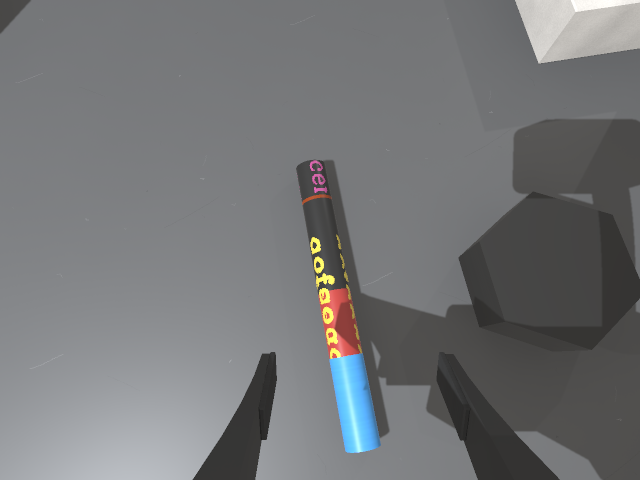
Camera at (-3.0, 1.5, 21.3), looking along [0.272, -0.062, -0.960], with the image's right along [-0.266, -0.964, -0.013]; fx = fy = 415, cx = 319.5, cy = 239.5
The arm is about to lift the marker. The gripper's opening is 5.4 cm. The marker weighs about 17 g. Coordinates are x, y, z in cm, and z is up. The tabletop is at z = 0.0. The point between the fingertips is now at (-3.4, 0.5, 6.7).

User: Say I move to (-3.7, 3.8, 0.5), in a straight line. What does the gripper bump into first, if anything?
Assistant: The marker

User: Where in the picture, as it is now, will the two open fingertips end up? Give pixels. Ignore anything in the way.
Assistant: (225, 389) and (340, 389)
